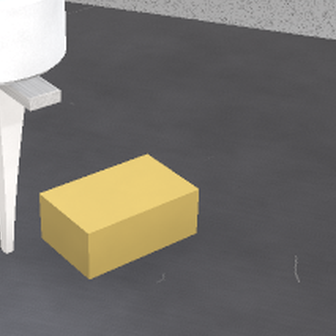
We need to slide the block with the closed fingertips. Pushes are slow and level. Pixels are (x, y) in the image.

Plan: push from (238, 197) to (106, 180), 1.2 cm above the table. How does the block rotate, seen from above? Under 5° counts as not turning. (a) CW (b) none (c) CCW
c
